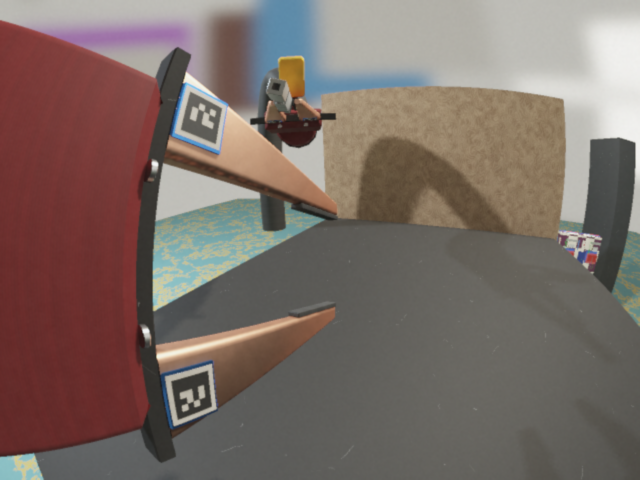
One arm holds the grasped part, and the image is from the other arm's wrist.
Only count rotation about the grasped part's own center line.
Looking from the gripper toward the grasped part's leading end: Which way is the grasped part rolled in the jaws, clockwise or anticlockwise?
anticlockwise
